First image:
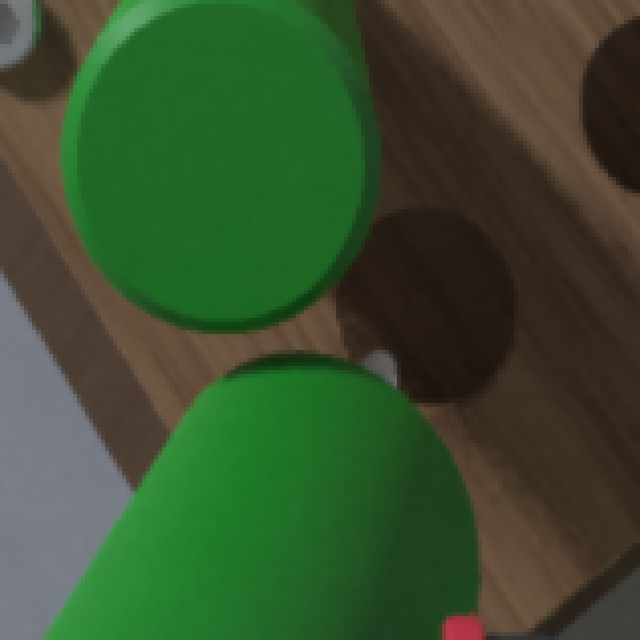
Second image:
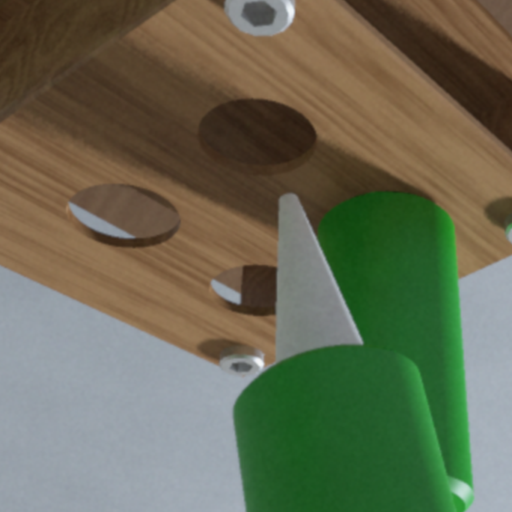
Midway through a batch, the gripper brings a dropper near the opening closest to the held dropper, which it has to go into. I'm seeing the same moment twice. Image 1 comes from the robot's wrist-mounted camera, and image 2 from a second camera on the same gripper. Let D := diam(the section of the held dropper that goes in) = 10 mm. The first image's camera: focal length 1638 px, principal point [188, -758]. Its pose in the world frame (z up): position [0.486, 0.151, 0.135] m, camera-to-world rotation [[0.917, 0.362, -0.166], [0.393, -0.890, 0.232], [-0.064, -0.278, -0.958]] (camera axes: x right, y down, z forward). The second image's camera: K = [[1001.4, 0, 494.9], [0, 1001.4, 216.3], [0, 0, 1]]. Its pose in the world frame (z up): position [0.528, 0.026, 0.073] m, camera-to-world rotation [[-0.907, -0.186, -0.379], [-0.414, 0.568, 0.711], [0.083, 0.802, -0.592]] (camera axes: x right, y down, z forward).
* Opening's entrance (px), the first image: [427, 308]
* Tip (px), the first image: [380, 367]
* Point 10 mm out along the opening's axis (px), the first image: [438, 359]
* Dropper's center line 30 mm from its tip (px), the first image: [297, 585]
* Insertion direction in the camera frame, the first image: [0.06, 0.28, 0.96]
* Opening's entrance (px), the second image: [258, 138]
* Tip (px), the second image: [288, 199]
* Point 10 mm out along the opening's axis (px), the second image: [253, 206]
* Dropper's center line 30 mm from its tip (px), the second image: [338, 444]
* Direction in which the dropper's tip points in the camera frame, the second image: [-0.27, -0.77, 0.57]
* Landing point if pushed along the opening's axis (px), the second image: [291, 133]
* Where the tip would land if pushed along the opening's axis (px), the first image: [374, 317]

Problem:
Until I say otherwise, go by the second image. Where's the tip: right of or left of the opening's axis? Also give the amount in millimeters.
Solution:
Right, 3.8 mm

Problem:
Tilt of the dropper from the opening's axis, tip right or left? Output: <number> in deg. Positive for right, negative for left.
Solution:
-11

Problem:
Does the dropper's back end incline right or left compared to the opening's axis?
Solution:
Right

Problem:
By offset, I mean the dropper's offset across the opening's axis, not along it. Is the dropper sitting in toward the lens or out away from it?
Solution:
in

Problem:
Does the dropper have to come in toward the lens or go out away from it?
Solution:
out

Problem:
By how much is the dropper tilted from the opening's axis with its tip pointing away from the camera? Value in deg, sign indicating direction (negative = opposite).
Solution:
2
